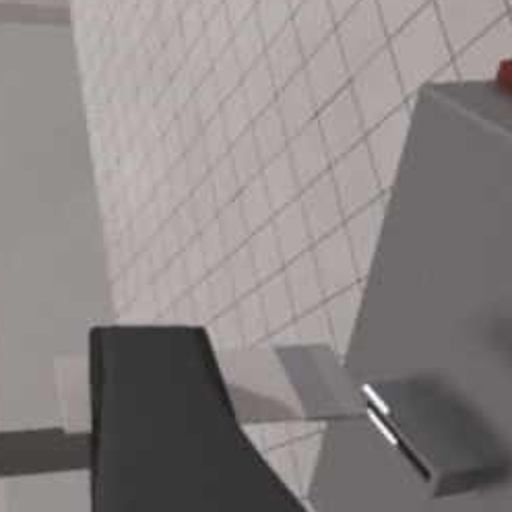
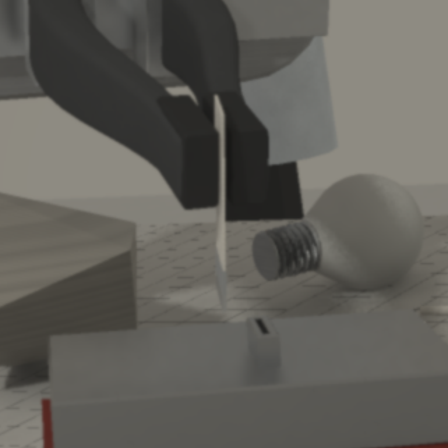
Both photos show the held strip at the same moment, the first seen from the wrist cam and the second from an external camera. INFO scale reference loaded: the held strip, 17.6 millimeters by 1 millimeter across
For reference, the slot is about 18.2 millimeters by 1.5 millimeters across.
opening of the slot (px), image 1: (395,438)
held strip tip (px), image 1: (347,378)
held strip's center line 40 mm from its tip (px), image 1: (105,392)
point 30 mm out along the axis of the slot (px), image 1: (230,466)
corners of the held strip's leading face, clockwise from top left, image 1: (328,343), (370,413), (369,418), (327,347)
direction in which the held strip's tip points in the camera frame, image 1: [0.99, -0.04, 0.10]
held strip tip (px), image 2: (221,298)
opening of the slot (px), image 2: (262,325)
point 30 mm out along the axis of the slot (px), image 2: (256,202)
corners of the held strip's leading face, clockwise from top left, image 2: (216,286), (220,286), (226,311), (222,312)
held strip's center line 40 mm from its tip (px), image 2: (219,135)
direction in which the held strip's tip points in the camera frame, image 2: [0.00, 0.95, 0.30]
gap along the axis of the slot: 8.3 mm
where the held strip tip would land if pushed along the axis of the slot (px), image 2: (223,333)
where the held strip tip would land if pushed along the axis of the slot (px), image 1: (392,372)
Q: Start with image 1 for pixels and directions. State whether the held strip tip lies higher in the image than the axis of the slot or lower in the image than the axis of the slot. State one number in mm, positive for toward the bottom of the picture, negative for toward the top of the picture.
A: -10.7
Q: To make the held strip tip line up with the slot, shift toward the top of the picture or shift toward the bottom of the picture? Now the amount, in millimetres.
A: down, 10.7 mm
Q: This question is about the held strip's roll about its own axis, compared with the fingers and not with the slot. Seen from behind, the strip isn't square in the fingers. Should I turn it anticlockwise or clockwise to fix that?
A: anticlockwise
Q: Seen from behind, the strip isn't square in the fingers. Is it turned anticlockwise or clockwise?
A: clockwise
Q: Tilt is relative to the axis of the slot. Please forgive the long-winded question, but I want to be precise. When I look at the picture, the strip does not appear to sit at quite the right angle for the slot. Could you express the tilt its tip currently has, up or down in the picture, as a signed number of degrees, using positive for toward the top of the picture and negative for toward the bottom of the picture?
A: -5°
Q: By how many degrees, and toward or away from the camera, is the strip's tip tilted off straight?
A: 7 degrees, toward the camera.
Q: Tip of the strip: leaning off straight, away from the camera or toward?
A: Toward
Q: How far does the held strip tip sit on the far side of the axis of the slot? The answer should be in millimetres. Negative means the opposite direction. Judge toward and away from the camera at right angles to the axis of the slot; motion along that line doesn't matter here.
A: -3.5
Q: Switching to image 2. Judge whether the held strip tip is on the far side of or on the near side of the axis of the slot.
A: near side
